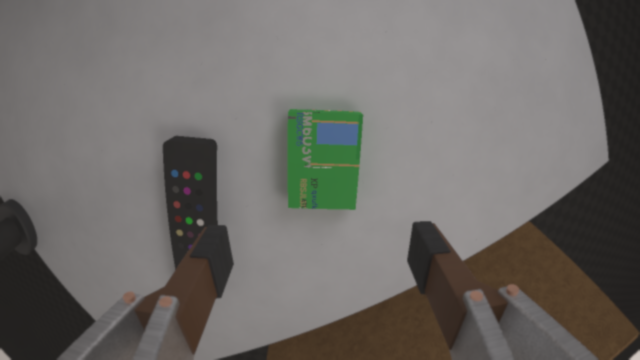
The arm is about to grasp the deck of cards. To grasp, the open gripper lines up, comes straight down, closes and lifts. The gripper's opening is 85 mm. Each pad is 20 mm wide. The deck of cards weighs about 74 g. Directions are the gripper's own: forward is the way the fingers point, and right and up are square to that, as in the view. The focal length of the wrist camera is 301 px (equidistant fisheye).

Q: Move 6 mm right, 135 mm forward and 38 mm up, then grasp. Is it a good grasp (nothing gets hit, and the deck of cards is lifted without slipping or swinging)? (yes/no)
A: yes

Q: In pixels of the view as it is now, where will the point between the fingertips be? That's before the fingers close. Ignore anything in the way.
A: (324, 115)
